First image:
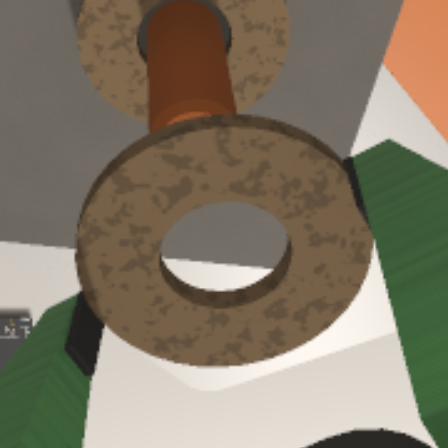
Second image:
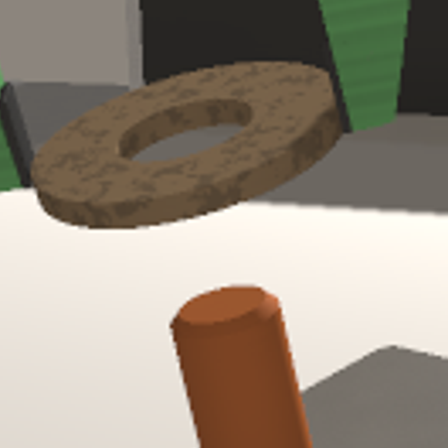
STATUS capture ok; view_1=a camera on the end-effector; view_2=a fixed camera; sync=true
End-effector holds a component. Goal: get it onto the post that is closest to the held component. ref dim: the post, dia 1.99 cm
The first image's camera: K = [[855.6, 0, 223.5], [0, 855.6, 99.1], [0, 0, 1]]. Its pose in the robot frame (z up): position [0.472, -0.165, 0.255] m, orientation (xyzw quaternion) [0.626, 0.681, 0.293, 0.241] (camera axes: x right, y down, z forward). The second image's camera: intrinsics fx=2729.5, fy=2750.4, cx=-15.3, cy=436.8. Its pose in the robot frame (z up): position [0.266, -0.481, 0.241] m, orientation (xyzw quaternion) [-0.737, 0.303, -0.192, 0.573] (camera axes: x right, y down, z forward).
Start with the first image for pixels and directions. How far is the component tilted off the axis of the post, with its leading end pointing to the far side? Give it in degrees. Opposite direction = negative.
4
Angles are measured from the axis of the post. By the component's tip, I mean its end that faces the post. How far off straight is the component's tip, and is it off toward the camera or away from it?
4°, away from the camera
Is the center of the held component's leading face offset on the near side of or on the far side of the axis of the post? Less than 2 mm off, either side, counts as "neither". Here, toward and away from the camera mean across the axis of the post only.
far side
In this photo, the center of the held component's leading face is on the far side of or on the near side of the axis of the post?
far side
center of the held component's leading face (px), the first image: [223, 240]
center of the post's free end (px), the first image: [195, 143]
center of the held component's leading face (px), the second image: [191, 156]
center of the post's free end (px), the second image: [222, 304]
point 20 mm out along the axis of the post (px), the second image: [197, 198]
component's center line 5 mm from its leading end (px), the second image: [184, 130]
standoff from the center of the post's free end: 25.7 mm
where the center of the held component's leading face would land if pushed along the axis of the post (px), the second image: [222, 290]
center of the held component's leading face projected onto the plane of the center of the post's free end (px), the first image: [213, 161]
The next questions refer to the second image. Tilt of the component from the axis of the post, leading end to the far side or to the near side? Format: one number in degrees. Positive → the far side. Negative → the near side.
3
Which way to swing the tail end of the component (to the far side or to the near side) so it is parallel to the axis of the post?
far side
